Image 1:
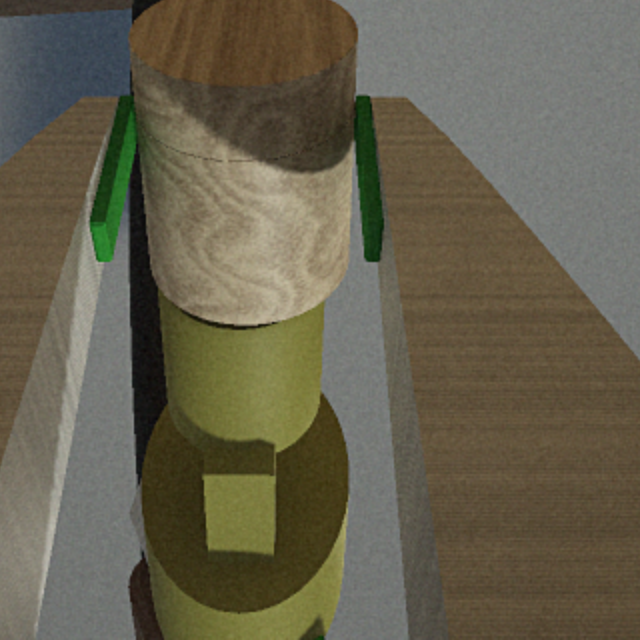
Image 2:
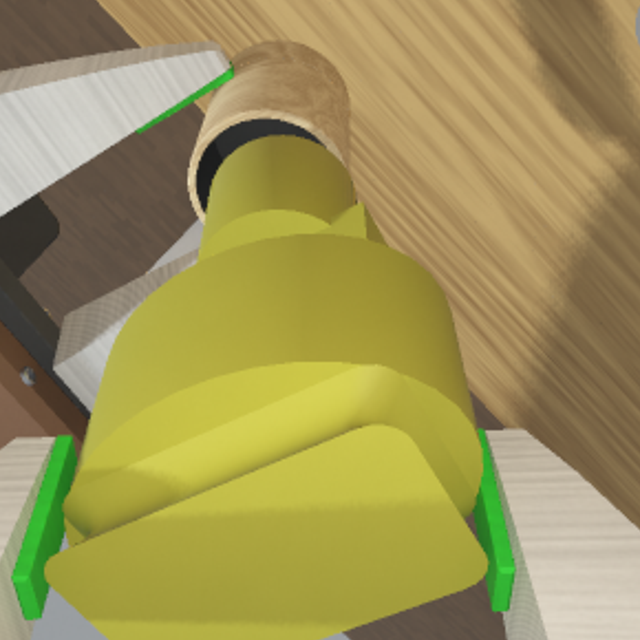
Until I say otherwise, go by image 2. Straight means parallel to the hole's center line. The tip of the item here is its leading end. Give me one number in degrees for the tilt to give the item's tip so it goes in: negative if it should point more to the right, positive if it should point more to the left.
-2°
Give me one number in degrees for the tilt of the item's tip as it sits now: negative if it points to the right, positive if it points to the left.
+2°
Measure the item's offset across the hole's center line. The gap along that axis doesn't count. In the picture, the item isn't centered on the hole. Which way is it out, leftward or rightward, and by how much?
Rightward, 3.6 mm
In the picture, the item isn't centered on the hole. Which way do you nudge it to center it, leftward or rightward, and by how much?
Leftward, 3.6 mm
